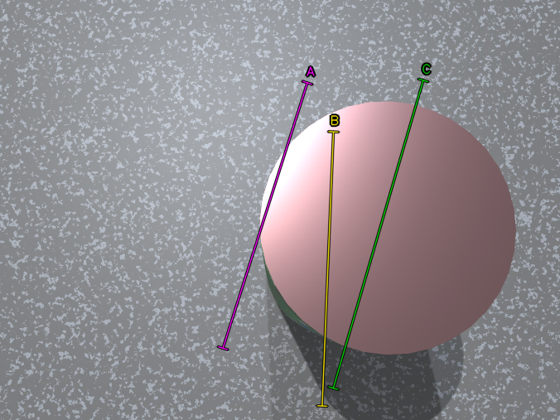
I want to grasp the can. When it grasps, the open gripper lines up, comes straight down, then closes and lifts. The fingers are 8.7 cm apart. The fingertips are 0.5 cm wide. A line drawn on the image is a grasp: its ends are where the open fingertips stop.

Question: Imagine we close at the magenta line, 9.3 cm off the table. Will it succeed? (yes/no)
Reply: no
